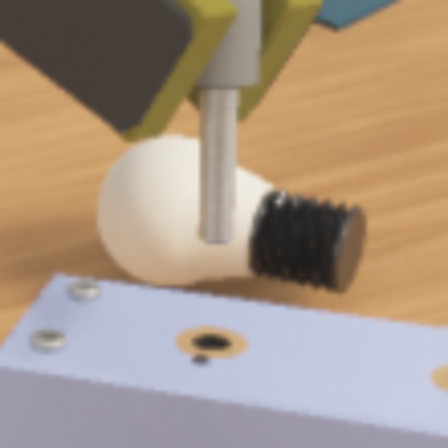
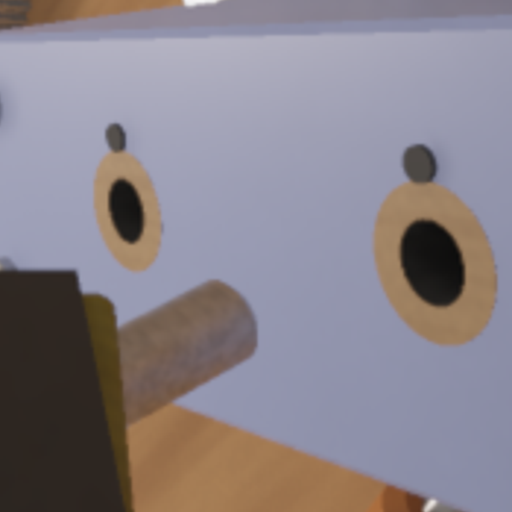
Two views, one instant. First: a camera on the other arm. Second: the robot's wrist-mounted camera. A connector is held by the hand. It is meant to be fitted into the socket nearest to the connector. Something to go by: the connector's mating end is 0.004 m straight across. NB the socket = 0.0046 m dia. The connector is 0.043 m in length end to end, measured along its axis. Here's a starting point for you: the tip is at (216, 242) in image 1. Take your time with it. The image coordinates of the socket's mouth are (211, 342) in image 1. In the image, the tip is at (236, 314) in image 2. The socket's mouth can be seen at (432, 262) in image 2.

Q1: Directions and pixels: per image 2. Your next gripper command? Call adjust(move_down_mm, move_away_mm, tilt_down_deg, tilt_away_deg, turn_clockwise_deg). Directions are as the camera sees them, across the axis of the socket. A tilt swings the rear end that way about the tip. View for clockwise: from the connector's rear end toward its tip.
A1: adjust(0.0, 0.0, -11, 1, 0)
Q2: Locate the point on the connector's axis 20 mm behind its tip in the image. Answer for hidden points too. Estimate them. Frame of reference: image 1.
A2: (219, 63)
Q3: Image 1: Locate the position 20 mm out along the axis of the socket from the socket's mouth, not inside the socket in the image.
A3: (220, 178)
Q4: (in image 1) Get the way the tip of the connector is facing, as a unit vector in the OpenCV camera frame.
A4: [0.02, 0.98, 0.21]
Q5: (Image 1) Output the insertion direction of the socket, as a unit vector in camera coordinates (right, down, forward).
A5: [0.01, 0.92, 0.39]
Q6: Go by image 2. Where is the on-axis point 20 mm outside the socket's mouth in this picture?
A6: (99, 352)
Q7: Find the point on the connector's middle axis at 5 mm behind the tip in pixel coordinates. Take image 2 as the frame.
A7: (155, 358)
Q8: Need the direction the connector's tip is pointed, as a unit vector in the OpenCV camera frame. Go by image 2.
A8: [0.80, -0.30, 0.51]
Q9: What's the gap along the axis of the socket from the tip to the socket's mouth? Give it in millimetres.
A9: 12 mm
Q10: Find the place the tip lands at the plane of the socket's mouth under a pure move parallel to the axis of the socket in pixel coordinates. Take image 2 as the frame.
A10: (432, 261)
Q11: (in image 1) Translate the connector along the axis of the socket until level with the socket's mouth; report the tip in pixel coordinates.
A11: (211, 342)
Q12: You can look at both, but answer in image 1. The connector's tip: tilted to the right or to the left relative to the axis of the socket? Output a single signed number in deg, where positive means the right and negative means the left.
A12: +2
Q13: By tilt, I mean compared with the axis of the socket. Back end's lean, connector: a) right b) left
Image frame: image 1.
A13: b
